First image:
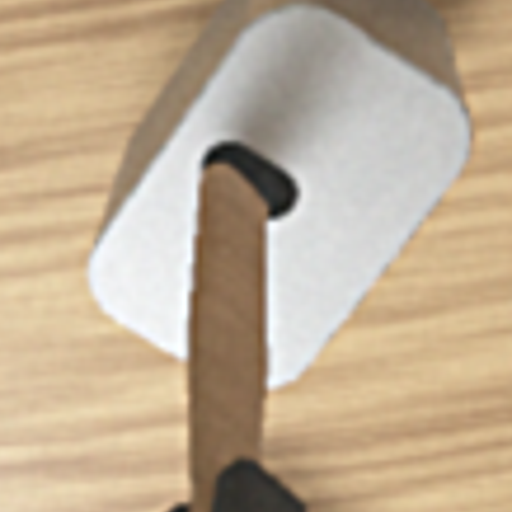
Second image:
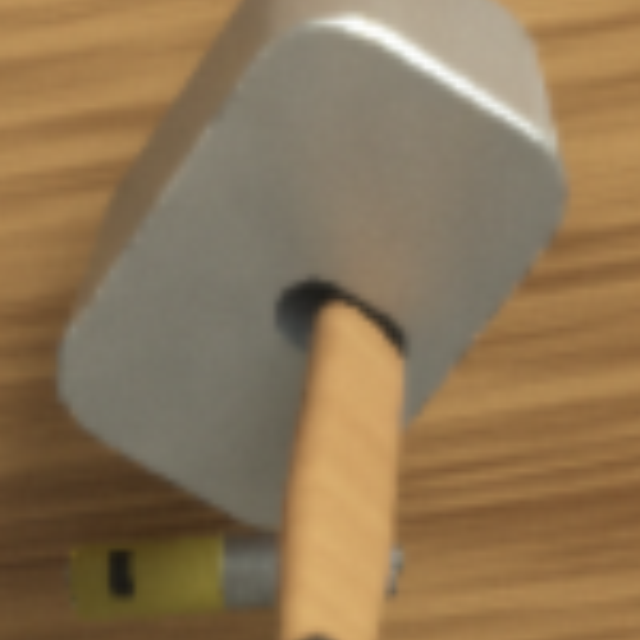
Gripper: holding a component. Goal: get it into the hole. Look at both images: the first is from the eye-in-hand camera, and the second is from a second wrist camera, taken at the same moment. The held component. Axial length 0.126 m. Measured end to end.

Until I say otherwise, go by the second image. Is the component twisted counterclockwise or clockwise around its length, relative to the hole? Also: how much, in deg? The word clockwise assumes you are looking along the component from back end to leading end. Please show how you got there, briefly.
Across its leading end, its midline runs from (339, 309) to (383, 352)
Matched to the hole, that would run from (334, 314) to (387, 348)
So it's rolled about 13° clockwise
=> Clockwise, 13 deg
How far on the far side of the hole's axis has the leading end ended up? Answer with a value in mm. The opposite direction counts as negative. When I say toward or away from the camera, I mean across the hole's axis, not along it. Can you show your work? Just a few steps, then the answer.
The second image: leading end at (361, 331), hole at (340, 331)
The first image: leading end at (233, 183), hole at (249, 181)
Let g be the gap along the axis, d the offset away from the second image's camera, and s the offset to the right in the second image
s ≈ 2.2 mm
In the second image it looks -0.1 mm out along the axis: 0.45 g + 0.89 d - 0.01 s = -0.1
In the first image it looks 0.5 mm out along the axis: 0.41 g - 0.91 d + 0.08 s = 0.5
Solving: g = 0.3 mm, d = -0.2 mm
=> -0.2
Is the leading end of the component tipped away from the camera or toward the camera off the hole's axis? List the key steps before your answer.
Leading end at (361, 331)
50 mm back along its center line: (331, 575)
If it were straight, that would be at (356, 597)
The difference has a component of 20.8 px toward the camera
At about 9.84 px/mm, that's 20.8 / 9.84 = 2.1 mm
Its back end leans asin(2.1 / 50) = 2° that way, so its leading end points away from the camera
=> Away
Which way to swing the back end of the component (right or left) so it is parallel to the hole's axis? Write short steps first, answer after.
Leading end at (361, 331)
50 mm back along its center line: (331, 575)
If it were straight, that would be at (356, 597)
The difference has a component of 25.3 px left
At about 12.05 px/mm, that's 25.3 / 12.05 = 2.1 mm
Its back end leans asin(2.1 / 50) = 2° that way, so its leading end points right
=> Right
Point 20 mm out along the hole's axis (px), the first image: (242, 244)
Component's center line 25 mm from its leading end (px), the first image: (230, 272)
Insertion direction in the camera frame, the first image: [0.06, -0.29, 0.96]
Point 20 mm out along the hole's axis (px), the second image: (336, 422)
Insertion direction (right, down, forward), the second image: [0.04, -0.30, 0.95]
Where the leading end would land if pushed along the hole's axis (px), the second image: (361, 329)
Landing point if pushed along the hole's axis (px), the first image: (233, 182)
